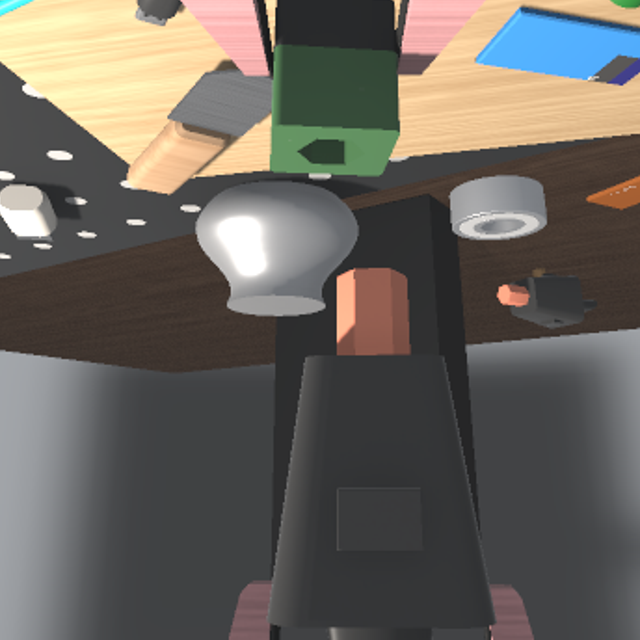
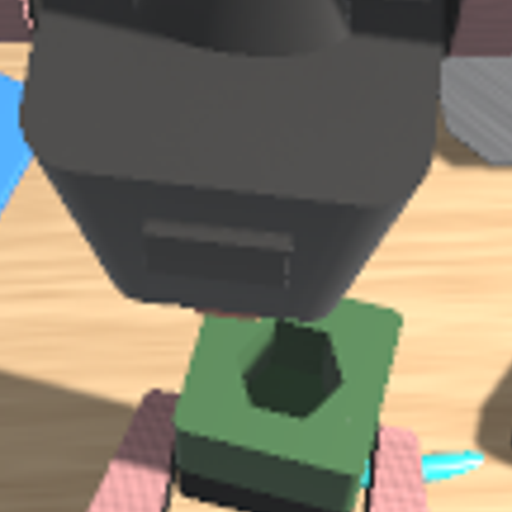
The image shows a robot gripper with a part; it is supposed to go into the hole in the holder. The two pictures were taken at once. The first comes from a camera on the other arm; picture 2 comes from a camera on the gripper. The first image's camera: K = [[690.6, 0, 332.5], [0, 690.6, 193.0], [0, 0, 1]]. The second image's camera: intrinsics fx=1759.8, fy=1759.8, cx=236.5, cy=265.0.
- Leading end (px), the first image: [371, 275]
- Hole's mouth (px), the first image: [331, 152]
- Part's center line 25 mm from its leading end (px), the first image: [374, 420]
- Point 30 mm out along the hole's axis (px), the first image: [331, 306]
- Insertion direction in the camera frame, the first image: [0.00, -0.93, 0.36]
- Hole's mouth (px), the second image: [289, 368]
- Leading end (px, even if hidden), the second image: [233, 271]
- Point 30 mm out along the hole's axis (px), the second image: [302, 269]
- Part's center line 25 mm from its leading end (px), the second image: [236, 167]
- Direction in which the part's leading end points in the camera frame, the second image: [-0.02, 0.40, 0.92]
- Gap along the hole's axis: 24.1 mm
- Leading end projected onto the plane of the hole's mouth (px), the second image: [230, 351]
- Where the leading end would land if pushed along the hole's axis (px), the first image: [368, 154]
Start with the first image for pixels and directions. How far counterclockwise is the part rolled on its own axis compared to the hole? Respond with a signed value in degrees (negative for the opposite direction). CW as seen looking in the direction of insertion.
8
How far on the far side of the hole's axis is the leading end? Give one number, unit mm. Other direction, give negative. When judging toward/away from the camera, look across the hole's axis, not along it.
1.2
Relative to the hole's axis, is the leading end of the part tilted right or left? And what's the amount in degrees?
0°
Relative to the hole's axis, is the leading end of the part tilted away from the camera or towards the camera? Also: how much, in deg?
0°
